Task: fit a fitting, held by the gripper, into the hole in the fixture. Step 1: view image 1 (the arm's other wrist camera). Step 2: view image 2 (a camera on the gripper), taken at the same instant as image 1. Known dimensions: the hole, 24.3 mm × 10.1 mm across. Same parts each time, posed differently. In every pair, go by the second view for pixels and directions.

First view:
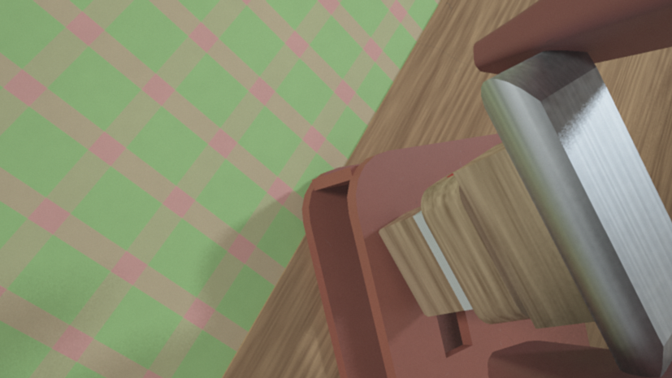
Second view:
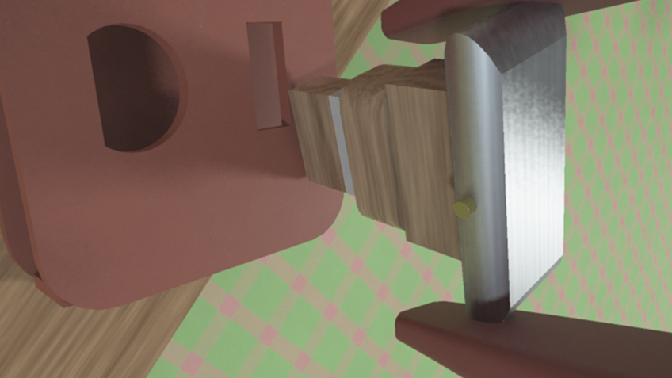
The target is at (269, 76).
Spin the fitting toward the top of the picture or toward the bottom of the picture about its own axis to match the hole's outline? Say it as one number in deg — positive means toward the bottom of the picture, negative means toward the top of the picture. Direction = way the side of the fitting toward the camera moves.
-15
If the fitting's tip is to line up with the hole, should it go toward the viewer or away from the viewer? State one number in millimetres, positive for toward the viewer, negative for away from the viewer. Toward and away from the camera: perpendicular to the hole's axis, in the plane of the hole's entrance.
11.3
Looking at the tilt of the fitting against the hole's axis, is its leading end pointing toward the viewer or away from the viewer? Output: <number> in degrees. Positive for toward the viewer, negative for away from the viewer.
1
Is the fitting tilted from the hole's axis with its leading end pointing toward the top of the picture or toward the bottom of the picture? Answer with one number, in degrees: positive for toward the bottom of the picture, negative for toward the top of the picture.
-7
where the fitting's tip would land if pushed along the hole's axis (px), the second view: (307, 128)
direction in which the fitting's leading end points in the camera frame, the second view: [-0.67, -0.23, 0.71]

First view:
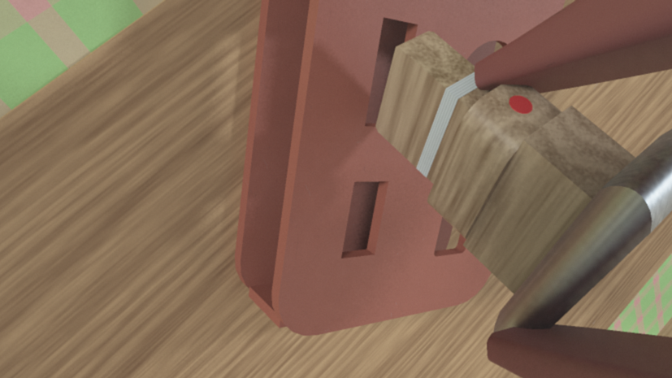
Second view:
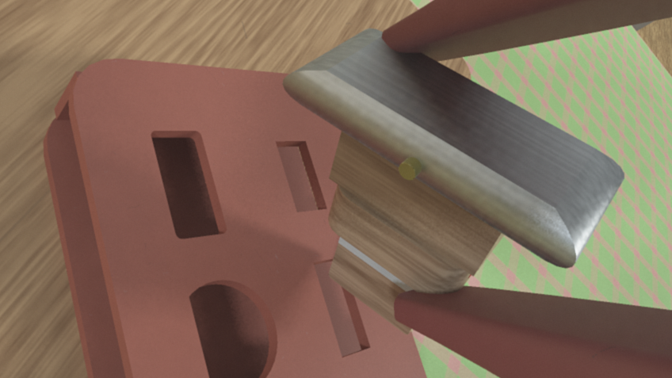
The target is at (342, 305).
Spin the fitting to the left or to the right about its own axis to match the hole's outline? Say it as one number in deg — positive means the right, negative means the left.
-24
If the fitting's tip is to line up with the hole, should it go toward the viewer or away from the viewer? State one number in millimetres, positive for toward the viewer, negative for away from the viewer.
4.4
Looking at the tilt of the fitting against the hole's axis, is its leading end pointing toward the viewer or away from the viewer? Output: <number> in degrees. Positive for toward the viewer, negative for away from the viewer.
-18
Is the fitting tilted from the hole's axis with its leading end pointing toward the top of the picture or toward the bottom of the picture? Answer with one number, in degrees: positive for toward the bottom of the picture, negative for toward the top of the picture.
25
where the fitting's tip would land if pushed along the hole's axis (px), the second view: (354, 301)
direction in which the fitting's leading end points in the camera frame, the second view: [-0.16, 0.67, 0.72]
